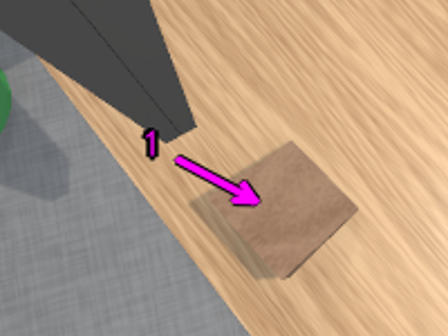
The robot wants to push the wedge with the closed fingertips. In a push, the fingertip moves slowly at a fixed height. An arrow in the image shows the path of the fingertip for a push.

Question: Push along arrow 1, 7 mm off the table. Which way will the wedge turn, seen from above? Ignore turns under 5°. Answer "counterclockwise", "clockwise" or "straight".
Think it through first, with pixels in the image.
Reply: The push goes from (178, 159) to (255, 200).
In the image, it goes mostly right.
The center of mass is at (279, 214).
The push's line passes through the center of mass.
Pushing right, through the center of mass, slides it with almost no turn.
Answer: straight
